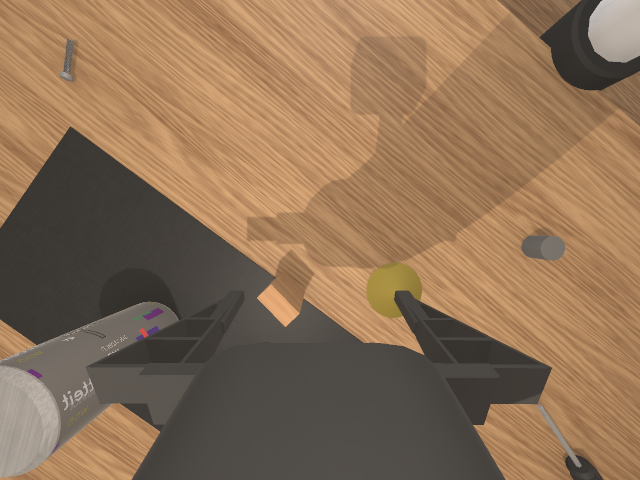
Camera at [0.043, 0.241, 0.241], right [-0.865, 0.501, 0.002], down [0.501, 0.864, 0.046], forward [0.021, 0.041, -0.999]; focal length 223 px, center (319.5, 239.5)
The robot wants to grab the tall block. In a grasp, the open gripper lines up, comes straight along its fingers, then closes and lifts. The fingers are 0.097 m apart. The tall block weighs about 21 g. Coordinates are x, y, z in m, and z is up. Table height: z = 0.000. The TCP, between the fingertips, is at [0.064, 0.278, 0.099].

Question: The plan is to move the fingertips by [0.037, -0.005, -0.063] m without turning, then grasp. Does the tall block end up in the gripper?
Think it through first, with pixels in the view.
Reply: Open fingertips: [230, 291] and [334, 291]
Their height above the table: 0.036 m
Way in: clear.
The fingers overlap it by 0.031 m from their tips.
Width at the pads: 0.032 m
Once gripped, the pads press on it head-on.
Weight: about 21 g
Center of mass: [284, 294]
The pads can hold that.
Answer: Yes
